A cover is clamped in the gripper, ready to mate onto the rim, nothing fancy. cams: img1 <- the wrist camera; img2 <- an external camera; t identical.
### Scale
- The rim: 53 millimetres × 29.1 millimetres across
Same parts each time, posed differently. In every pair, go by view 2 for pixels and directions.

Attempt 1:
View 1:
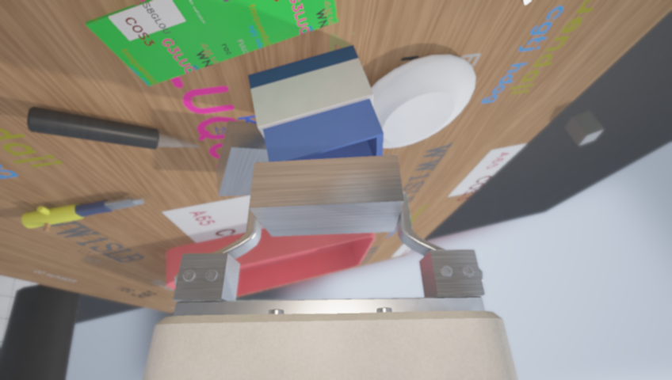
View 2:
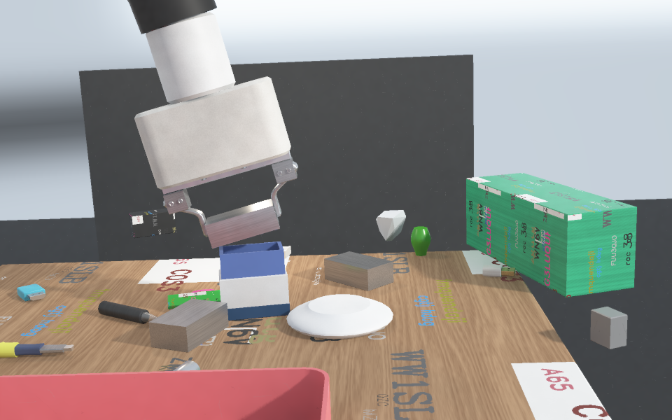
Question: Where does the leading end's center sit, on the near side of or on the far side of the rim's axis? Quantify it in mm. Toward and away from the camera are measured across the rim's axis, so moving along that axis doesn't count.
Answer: 6.5 mm to the far side
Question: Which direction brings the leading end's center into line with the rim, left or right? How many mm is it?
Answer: 3.0 mm right

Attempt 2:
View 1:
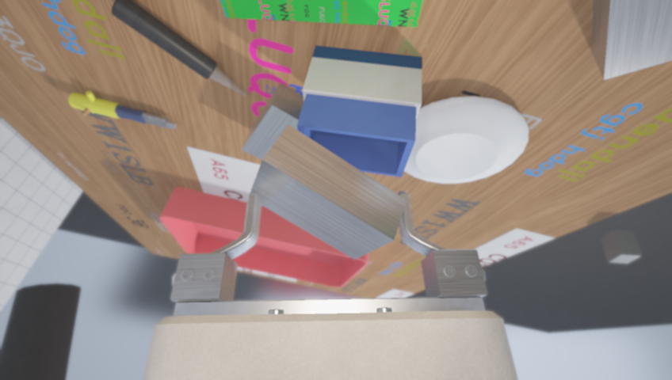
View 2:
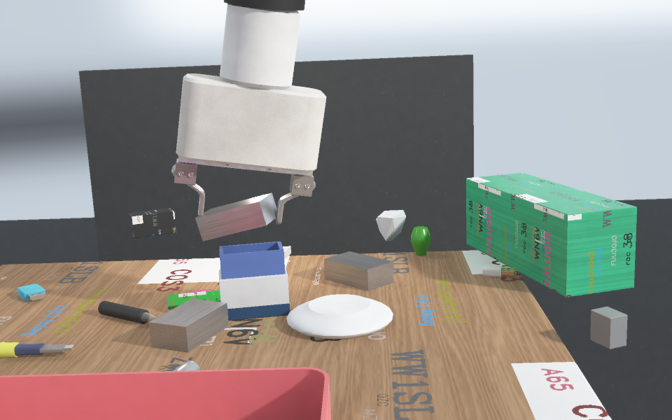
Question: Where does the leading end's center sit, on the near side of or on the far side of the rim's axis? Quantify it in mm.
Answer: 0.3 mm to the near side
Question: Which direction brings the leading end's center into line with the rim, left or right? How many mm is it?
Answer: 6.9 mm right

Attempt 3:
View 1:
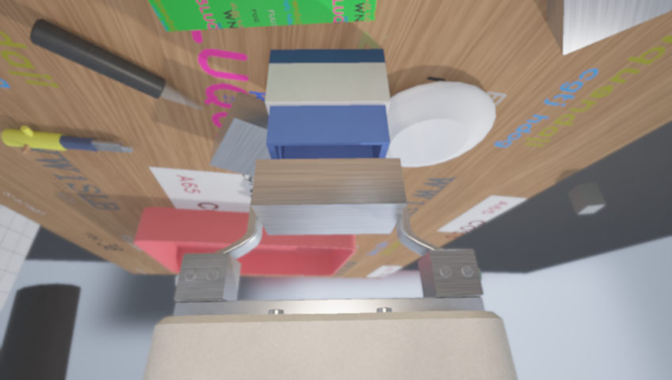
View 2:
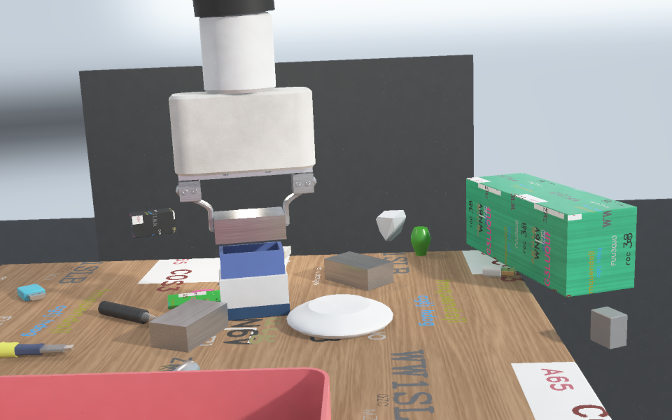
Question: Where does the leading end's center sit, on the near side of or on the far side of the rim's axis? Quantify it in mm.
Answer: 0.0 mm
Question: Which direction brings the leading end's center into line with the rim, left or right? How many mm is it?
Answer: 0.0 mm

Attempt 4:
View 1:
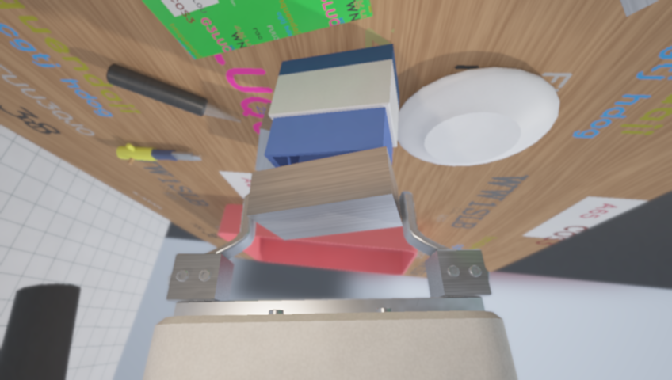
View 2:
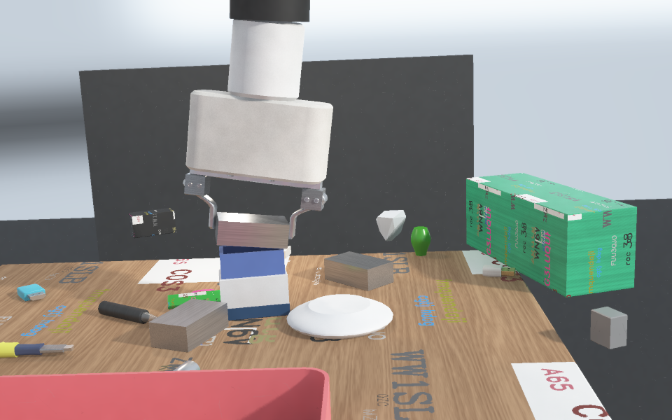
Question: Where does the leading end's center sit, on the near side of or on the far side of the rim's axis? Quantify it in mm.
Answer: 0.1 mm to the far side
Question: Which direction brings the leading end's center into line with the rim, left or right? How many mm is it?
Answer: 0.1 mm left
